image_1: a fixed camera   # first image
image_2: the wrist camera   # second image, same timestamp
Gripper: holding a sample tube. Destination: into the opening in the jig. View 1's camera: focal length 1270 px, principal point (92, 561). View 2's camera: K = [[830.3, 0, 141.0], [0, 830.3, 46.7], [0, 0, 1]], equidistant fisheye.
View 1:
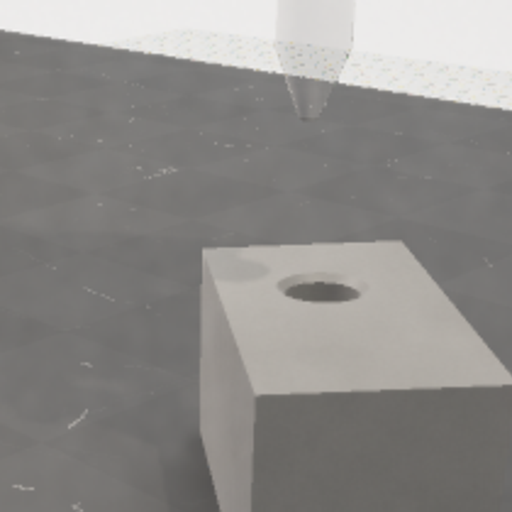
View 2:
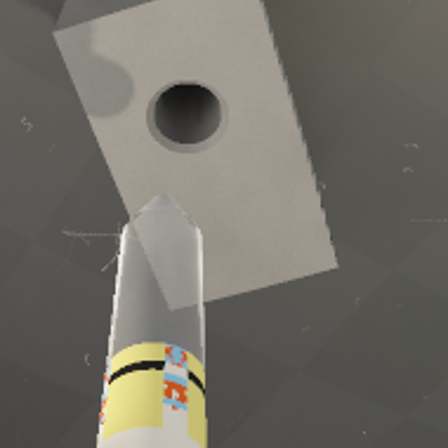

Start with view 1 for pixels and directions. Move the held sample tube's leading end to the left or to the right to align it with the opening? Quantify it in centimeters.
right, 0.46 cm
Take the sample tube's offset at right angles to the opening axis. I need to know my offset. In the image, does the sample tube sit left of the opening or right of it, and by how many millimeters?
Left of it, 4.6 mm
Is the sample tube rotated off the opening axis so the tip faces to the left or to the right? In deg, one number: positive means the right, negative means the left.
0
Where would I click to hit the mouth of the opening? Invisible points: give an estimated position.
(322, 287)
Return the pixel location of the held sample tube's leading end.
(309, 119)
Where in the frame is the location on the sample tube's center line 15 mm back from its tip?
(314, 34)
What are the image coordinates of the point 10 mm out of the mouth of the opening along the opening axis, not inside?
(326, 238)
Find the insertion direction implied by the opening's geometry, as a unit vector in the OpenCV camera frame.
[0.03, 0.86, 0.51]
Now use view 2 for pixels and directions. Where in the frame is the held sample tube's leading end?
(163, 201)
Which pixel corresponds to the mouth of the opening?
(187, 117)
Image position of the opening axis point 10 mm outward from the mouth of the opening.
(187, 139)
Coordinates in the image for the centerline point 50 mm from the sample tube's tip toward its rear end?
(154, 395)
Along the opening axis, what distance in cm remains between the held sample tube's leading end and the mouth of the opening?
3.27 cm
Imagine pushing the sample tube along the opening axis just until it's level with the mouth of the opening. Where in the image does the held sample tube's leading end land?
(167, 121)
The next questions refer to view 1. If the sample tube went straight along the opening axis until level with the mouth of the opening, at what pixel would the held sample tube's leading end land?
(299, 287)
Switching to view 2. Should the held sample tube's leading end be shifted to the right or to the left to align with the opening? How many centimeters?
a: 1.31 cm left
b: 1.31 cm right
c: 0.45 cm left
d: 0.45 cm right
d
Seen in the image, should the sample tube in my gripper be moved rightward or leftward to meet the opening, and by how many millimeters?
Rightward, 4.5 mm
